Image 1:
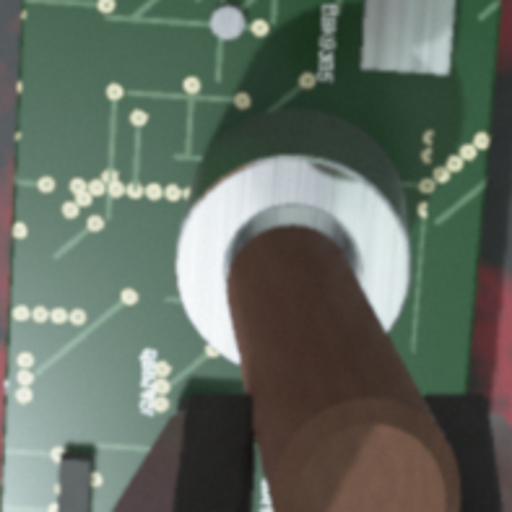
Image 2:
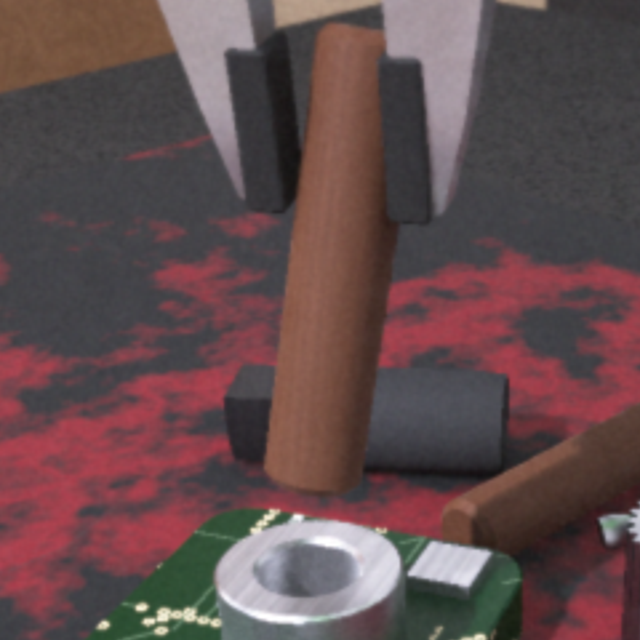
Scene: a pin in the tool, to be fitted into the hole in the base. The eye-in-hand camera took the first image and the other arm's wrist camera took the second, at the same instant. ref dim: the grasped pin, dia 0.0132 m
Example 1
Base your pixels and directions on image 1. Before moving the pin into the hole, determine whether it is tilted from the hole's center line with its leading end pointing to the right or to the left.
Left
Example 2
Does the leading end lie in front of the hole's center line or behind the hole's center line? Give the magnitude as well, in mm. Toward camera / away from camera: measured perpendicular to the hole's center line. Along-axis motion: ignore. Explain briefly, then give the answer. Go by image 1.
Image 1: leading end at [288, 286], hole at [292, 269]
Image 2: leading end at [311, 483], hole at [308, 566]
Let g be the gap along the axis, d the offset away from image 1's camera, and s the offset to the right in image 1
s ≈ -0.4 mm
In image 1 it looks 1.7 mm out along the axis: 0.45 g + 0.89 d = 1.7
In image 2 it looks 11.3 mm out along the axis: 0.85 g - 0.47 d - 0.24 s = 11.3
Solving: g = 11.1 mm, d = -3.7 mm
Answer: In front, 3.7 mm
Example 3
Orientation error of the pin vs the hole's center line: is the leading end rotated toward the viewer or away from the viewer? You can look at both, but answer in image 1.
Away
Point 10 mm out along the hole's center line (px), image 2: [303, 503]
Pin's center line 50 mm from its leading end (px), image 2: [363, 95]
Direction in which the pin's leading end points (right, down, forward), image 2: [-0.17, 0.90, 0.41]
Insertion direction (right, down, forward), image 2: [0.02, 0.82, 0.57]
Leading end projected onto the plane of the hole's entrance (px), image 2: [317, 552]
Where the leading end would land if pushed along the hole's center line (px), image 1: [291, 237]
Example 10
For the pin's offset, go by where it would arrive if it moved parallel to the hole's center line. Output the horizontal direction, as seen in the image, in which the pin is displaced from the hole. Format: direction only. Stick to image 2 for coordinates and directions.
right
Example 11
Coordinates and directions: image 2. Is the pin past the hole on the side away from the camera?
Yes
